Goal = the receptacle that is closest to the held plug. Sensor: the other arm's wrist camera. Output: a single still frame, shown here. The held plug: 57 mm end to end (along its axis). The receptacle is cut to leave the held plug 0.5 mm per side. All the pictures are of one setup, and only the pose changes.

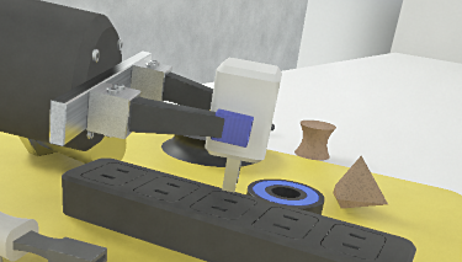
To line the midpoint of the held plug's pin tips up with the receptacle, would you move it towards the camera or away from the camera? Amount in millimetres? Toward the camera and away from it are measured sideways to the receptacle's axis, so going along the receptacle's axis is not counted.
1 mm towards

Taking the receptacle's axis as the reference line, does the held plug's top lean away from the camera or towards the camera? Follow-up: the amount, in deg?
2 degrees towards

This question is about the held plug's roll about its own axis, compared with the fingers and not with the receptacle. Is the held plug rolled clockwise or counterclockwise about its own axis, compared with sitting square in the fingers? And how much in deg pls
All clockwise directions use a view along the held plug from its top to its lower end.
0 degrees
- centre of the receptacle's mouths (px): (224, 204)

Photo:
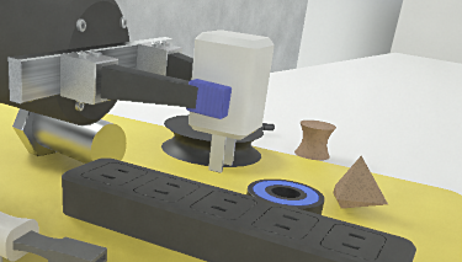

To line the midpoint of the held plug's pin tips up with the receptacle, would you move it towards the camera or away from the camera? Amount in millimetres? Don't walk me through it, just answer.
8 mm away

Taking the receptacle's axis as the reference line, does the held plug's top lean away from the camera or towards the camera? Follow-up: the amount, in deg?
0 degrees

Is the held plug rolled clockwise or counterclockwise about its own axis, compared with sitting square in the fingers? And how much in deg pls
0 degrees
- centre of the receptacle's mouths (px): (224, 204)

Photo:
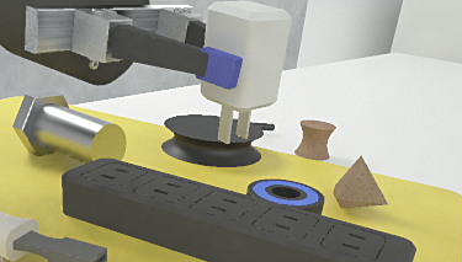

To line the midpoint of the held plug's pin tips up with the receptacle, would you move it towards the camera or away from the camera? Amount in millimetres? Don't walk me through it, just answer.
2 mm towards

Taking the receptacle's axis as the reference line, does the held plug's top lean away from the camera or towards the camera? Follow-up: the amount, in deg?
5 degrees towards

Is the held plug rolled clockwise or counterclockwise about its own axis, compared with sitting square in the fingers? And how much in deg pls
18 degrees clockwise
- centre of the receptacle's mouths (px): (224, 204)

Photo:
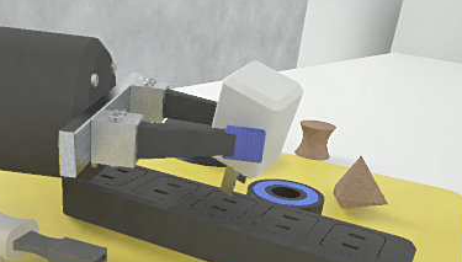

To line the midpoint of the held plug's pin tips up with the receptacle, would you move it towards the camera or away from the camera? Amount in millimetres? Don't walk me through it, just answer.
1 mm away

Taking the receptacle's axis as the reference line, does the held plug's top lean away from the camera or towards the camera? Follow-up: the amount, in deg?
19 degrees towards

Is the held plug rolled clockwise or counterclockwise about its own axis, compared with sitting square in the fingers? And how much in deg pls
25 degrees clockwise
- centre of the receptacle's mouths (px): (224, 204)

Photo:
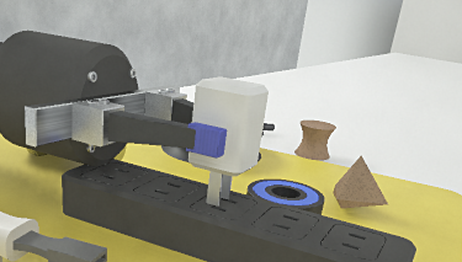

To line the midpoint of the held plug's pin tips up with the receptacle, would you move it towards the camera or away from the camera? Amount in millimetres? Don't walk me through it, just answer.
1 mm towards

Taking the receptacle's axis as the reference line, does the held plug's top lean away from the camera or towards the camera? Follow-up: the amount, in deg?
3 degrees away

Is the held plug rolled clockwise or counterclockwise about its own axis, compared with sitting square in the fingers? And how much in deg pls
1 degree counterclockwise
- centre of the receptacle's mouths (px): (224, 204)

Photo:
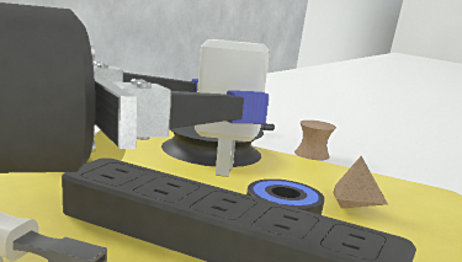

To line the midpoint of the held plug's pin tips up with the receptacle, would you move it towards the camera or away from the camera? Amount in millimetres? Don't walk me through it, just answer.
5 mm away

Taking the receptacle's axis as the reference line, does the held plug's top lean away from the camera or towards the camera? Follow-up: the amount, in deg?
5 degrees away

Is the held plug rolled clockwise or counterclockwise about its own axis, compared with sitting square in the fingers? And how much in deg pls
32 degrees clockwise
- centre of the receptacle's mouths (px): (224, 204)

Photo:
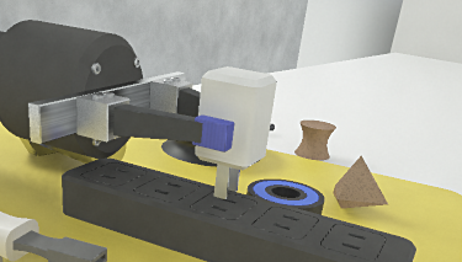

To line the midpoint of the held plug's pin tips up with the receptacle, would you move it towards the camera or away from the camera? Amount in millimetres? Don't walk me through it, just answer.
0 mm

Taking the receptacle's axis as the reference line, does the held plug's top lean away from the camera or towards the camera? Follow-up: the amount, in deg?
0 degrees

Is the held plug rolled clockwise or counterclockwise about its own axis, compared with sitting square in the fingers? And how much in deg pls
0 degrees
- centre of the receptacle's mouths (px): (224, 204)

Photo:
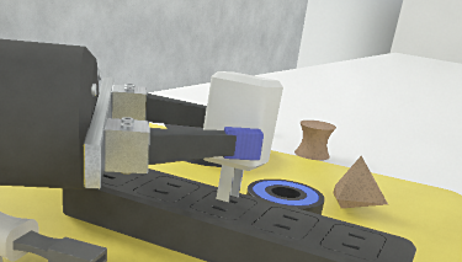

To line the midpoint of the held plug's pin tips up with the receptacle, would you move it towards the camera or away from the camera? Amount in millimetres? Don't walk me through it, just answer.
3 mm away

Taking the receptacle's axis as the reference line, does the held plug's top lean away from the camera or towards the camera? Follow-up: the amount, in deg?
6 degrees away

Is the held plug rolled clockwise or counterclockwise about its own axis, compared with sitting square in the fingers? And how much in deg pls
32 degrees clockwise
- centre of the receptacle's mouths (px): (224, 204)
